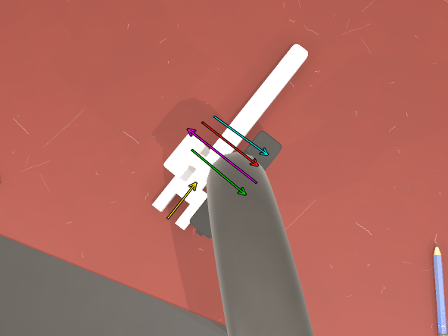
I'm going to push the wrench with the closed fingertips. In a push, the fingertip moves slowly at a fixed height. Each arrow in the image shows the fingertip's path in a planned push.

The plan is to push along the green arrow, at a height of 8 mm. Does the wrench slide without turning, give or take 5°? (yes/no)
no
